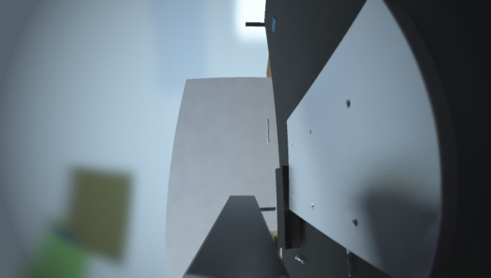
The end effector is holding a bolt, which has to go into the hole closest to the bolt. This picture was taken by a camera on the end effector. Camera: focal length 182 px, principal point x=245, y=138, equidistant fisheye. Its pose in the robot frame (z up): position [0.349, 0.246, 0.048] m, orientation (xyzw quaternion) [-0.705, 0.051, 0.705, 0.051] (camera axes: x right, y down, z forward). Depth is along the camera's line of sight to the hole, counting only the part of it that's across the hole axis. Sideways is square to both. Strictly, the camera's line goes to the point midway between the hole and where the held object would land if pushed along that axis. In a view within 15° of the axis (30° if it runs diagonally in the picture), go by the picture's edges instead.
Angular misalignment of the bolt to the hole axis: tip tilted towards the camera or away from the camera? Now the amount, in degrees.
Hard to tell from this view: somewhere between 29° towards and 17° away. A closer look or another angle would help.
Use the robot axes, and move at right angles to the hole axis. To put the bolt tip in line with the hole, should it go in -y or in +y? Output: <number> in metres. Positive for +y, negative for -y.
0.0000
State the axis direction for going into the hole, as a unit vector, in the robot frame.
[0.00, 0.00, -1.00]
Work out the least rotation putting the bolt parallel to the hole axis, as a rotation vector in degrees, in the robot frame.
[0, 0, 0]
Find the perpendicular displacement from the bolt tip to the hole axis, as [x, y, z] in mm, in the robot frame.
[-0.1, 0.0, 0.0]
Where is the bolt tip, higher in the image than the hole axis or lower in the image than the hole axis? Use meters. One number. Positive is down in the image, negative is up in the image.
0.0001
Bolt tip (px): x=275, y=208
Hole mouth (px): x=312, y=206
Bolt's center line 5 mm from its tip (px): x=268, y=209
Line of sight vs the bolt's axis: 81°
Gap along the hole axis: 0.0259 m
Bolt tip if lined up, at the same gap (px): x=275, y=208
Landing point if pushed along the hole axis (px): x=312, y=206
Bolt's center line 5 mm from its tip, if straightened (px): x=268, y=209
